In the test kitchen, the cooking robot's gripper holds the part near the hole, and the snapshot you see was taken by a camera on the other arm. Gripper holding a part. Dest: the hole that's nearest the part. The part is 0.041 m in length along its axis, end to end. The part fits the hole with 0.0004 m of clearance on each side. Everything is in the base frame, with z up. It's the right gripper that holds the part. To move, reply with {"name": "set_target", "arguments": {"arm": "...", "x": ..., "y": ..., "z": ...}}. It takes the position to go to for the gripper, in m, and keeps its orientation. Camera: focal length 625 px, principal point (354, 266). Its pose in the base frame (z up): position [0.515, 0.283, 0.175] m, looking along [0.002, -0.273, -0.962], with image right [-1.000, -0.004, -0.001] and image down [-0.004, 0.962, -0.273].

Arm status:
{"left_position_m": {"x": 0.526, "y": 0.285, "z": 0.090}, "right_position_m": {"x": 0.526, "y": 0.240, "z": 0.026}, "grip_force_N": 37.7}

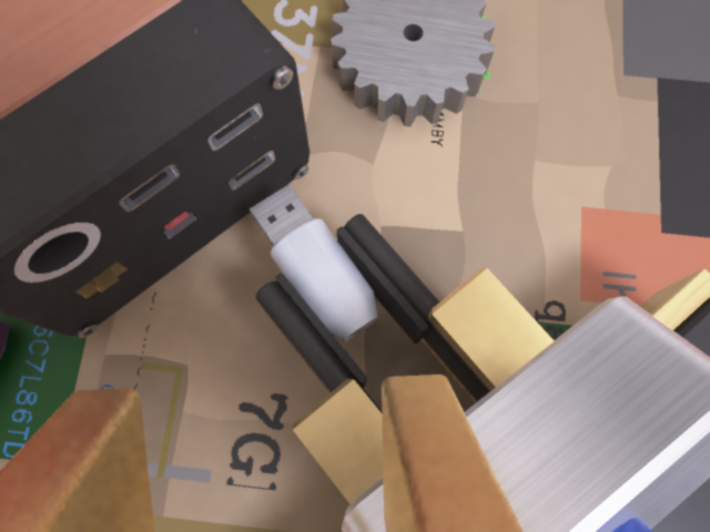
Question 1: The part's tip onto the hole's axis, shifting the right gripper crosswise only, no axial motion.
{"name": "set_target", "arguments": {"arm": "right", "x": 0.525, "y": 0.239, "z": 0.026}}
